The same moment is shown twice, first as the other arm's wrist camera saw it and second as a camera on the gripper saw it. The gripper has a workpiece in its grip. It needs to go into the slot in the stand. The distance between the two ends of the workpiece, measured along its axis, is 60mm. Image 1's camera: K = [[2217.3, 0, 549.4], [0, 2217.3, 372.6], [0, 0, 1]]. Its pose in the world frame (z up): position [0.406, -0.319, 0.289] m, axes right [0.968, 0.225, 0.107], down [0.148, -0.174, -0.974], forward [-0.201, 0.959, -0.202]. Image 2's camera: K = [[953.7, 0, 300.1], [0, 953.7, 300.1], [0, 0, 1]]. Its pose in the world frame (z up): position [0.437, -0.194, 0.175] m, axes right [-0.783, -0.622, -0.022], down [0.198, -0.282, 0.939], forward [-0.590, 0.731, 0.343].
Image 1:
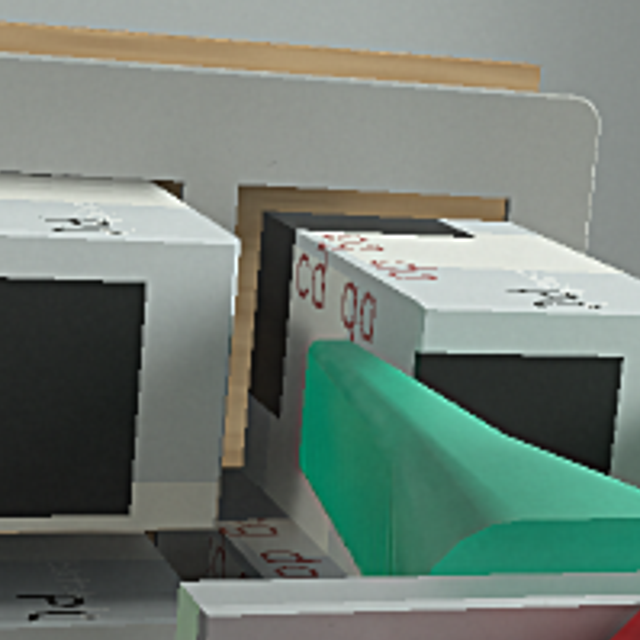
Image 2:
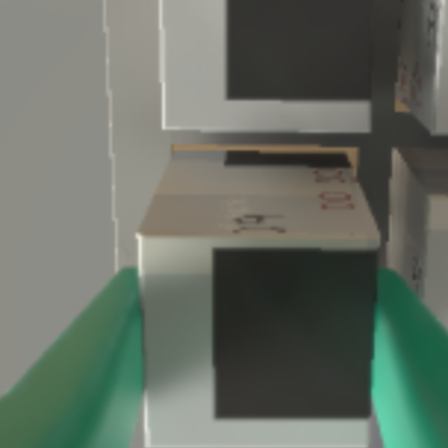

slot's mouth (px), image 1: [365, 331]
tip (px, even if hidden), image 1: [376, 343]
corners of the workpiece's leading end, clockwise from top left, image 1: [265, 214], [505, 225], [480, 465], [244, 465]
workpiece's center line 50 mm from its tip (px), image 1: [518, 439]
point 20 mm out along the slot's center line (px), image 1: [415, 365]
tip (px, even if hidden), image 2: [259, 233]
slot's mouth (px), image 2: [264, 235]
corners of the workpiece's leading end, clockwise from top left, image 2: [176, 151], [343, 154], [337, 309], [180, 308]
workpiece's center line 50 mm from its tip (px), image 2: [258, 320]
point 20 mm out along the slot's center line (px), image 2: [264, 265]
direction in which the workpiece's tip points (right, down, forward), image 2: [-0.04, -0.34, 0.94]
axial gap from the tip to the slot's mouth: 2.1 mm
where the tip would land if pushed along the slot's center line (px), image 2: [259, 230]
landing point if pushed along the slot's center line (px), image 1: [371, 340]
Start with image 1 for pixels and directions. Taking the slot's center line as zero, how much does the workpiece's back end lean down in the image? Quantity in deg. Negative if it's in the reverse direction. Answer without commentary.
0
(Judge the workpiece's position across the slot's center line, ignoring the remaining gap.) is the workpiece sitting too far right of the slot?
yes
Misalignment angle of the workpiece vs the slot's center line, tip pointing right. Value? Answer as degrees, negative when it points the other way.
0
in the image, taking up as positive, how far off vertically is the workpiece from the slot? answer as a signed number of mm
-1.3 mm
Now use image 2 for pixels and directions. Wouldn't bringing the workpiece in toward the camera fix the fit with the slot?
No
